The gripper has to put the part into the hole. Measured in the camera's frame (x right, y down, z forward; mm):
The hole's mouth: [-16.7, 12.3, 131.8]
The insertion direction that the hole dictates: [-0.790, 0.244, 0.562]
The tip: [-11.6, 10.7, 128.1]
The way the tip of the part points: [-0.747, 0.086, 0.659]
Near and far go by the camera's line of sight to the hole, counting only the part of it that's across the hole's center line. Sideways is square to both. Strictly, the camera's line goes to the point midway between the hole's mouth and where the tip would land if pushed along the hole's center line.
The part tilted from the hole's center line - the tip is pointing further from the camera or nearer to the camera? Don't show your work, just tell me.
Further
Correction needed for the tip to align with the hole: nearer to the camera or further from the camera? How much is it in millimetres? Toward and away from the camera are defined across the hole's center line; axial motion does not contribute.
0.0 mm
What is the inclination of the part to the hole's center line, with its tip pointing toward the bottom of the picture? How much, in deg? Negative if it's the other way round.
-8
